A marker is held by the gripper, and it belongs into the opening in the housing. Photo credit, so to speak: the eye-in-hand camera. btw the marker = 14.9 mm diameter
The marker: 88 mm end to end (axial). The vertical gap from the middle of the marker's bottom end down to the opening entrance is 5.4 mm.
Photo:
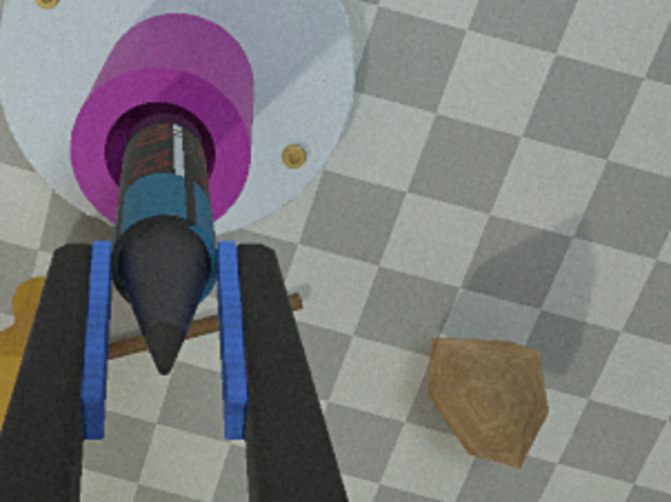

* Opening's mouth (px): [159, 154]
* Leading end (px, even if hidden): [164, 150]
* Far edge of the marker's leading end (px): [156, 181]
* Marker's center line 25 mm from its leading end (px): [164, 191]
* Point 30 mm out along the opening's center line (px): [142, 219]
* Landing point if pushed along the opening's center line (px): [167, 140]
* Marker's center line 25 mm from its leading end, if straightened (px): [150, 204]
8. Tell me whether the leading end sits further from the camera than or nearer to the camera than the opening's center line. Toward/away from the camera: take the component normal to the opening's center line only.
Nearer
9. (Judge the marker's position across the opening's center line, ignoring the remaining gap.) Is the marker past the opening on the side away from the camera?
No
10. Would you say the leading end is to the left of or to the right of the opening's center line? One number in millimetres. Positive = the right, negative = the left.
0.7
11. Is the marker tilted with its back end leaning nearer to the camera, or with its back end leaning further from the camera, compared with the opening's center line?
Nearer
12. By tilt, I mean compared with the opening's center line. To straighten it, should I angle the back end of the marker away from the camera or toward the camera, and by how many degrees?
Away from the camera, 6.3 degrees
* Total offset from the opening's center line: 3.4 mm
